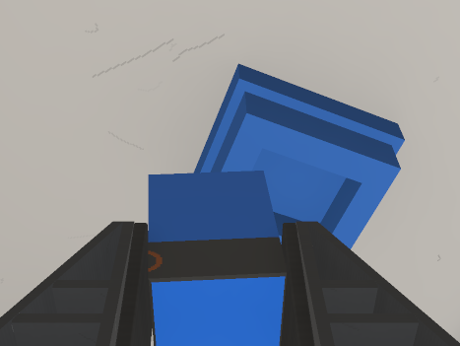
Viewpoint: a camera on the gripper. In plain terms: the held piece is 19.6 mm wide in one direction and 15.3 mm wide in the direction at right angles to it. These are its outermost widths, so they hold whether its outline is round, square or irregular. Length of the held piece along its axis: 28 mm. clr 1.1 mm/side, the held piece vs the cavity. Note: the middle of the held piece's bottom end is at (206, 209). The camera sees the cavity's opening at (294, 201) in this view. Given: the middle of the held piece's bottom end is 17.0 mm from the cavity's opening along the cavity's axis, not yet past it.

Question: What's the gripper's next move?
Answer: Swing the held piece's rear end 4° left, pivoting on its leading end. Roll it 21° clockwise, as seen from its rear end. Move the held piece 16.7 mm right and 10.9 mm to the far side. Then slide it straight in.
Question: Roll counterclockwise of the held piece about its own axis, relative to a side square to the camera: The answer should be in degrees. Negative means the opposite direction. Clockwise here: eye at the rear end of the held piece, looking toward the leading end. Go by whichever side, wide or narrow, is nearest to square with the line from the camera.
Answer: -5
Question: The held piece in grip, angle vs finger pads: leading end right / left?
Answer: Left
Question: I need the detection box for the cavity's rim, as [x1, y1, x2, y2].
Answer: [229, 148, 362, 249]
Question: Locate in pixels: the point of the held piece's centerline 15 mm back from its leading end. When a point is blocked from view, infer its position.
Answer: (212, 261)
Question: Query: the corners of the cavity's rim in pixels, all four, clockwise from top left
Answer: (262, 148), (362, 183), (322, 249), (229, 219)
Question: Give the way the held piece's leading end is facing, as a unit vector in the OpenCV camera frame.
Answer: [-0.07, -0.66, 0.75]
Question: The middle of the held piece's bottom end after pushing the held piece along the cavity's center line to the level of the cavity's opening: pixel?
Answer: (207, 161)
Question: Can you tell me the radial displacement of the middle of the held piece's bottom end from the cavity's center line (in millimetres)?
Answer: 20.0
